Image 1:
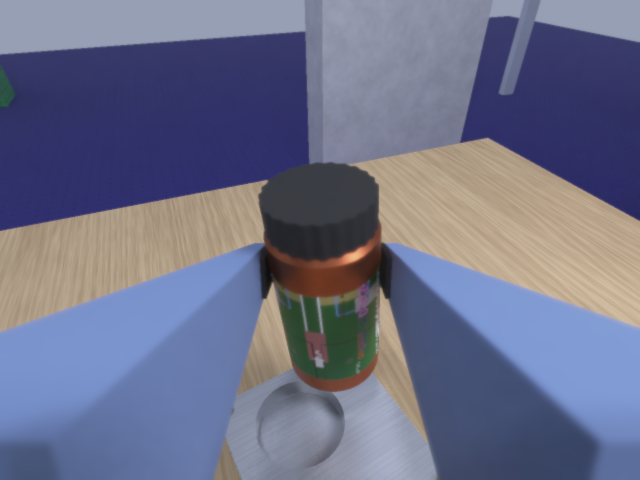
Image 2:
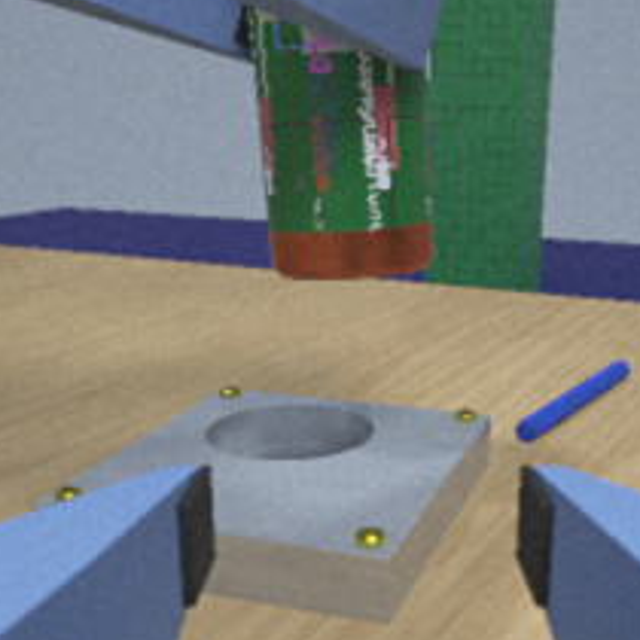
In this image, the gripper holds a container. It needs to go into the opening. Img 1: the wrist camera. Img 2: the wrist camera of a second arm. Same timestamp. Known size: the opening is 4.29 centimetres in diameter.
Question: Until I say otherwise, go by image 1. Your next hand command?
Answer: Tilt the container's rear end 4.2 deg to the right, pivoting on its lower end. Move the container 16.4 mm to the left and 7.6 mm nearer to the camera. Then guide it straight in.
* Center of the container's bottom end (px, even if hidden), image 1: [334, 354]
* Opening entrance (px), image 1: [300, 421]
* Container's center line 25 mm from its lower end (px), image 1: [330, 315]
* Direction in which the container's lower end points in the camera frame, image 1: [0.07, 0.77, 0.64]
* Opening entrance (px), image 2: [290, 430]
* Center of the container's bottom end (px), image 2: [353, 270]
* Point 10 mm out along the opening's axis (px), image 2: [288, 392]
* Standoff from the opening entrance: 41.4 mm
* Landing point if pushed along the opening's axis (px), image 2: [355, 439]
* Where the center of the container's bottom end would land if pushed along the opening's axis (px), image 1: [333, 404]
